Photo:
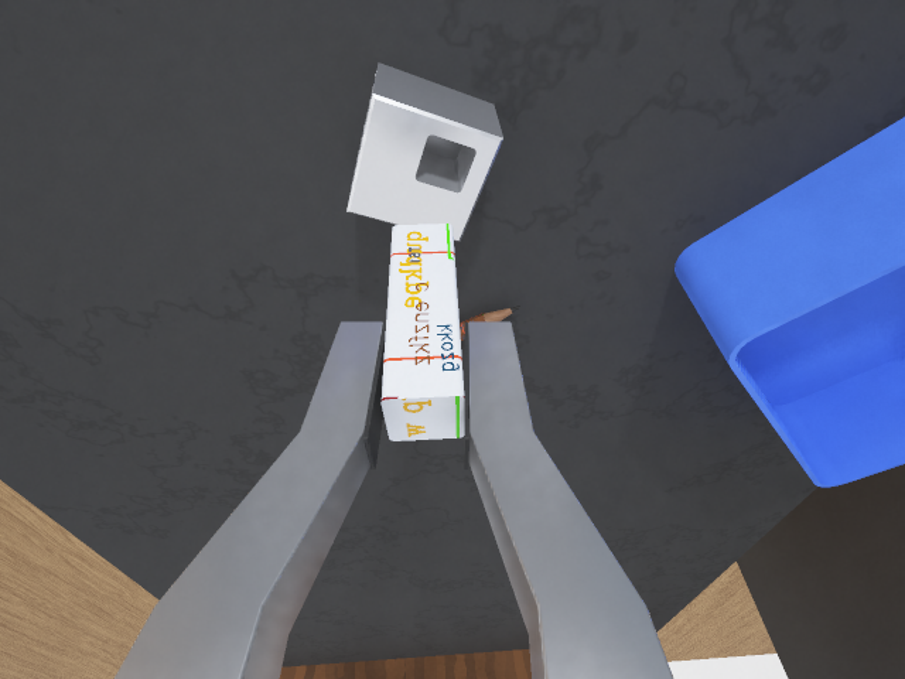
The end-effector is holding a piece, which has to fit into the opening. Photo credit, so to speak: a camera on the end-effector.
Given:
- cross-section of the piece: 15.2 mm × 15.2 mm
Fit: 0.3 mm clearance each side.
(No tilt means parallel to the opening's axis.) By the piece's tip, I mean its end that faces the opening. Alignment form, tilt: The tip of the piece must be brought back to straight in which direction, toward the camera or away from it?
The tip must be brought back 4° away from the camera.
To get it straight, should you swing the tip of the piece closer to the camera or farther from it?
farther
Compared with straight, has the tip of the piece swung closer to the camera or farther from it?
closer
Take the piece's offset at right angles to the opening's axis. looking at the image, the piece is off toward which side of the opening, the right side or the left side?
the left side
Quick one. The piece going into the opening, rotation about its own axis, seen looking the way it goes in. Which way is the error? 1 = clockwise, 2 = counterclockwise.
2
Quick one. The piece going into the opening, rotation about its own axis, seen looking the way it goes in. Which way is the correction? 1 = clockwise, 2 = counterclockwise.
1
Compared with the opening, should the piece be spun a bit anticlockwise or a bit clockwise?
clockwise
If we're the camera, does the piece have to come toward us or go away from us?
toward us
